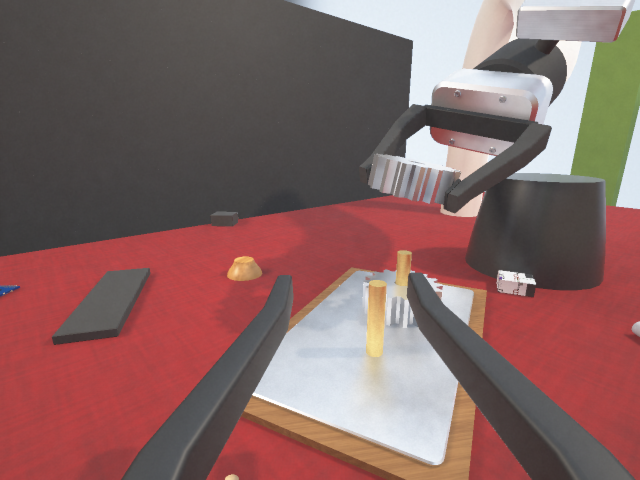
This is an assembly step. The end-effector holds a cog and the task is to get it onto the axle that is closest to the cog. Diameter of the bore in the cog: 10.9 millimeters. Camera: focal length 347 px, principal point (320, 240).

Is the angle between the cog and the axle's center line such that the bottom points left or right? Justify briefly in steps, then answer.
Bottom at (408, 192)
20 mm back along its center line: (416, 162)
If it were straight, that would be at (411, 162)
The difference has a component of 5.8 px right
At about 1.59 px/mm, that's 5.8 / 1.59 = 3.6 mm
Its top leans asin(3.6 / 20) = 10° that way, so its bottom points left
Answer: left
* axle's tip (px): (404, 252)
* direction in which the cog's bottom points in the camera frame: [-0.17, 0.93, 0.33]
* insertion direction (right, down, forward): [0.00, 0.96, 0.27]
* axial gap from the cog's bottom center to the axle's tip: 42.0 mm
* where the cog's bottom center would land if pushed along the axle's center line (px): (404, 252)
